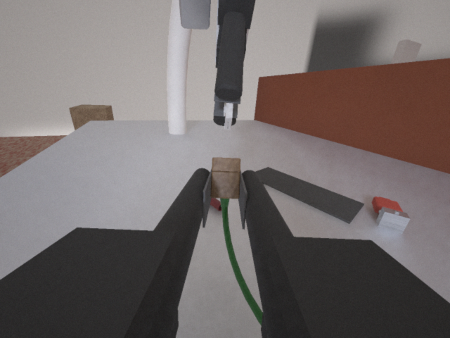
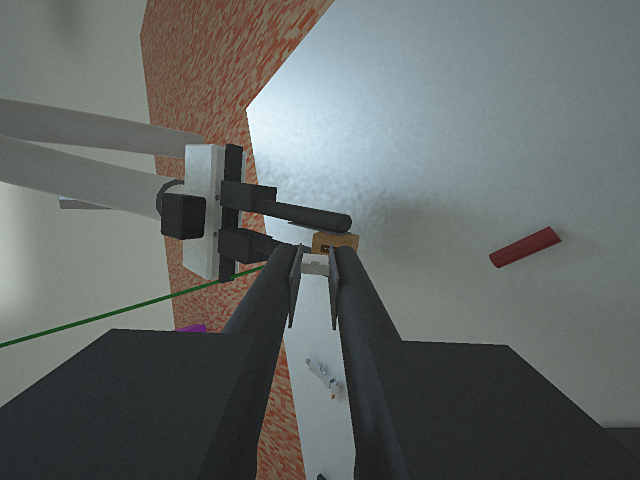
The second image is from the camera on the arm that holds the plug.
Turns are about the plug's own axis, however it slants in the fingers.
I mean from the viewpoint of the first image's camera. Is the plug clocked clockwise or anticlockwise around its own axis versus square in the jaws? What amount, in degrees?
Anticlockwise, 2 deg

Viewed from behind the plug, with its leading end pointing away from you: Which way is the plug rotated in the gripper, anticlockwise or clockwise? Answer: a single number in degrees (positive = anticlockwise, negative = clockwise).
-2
